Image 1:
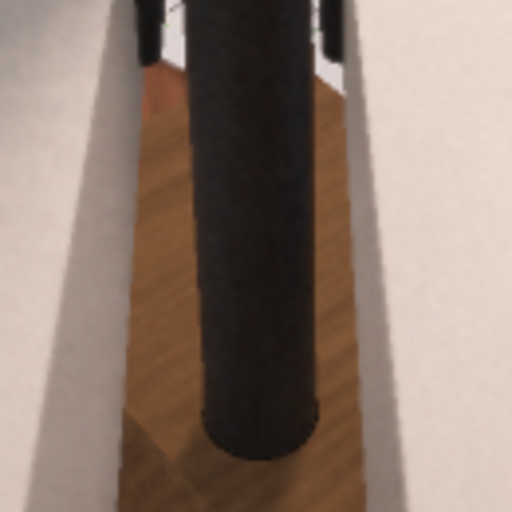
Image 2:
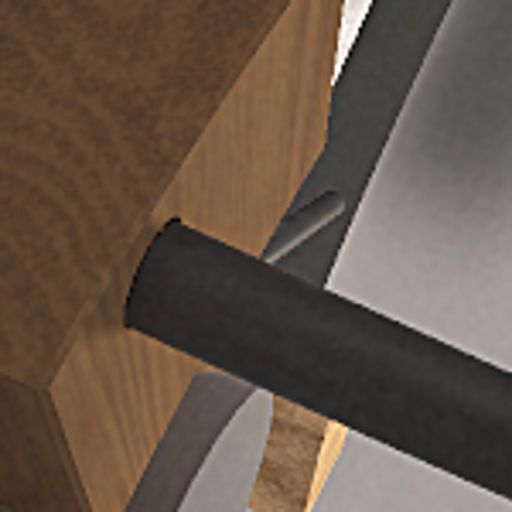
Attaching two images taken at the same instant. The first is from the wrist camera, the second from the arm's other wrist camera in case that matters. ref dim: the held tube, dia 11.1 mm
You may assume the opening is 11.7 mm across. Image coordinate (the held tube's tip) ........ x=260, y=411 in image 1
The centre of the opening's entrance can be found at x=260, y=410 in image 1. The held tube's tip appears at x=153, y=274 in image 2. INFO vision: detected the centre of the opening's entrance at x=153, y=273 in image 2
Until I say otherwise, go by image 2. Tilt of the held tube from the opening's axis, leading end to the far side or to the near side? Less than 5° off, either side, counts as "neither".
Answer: neither
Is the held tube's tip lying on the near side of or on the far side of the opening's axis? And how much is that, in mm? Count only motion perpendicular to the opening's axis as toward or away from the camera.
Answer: Near side, 0.2 mm
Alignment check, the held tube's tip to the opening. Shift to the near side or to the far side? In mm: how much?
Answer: Far side, 0.2 mm
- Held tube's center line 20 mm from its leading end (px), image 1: x=256, y=265
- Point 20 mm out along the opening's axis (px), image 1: x=255, y=265
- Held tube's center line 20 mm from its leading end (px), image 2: x=337, y=358
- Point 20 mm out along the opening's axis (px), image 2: x=336, y=356
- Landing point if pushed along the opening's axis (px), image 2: x=152, y=274
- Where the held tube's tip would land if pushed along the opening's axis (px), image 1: x=260, y=412
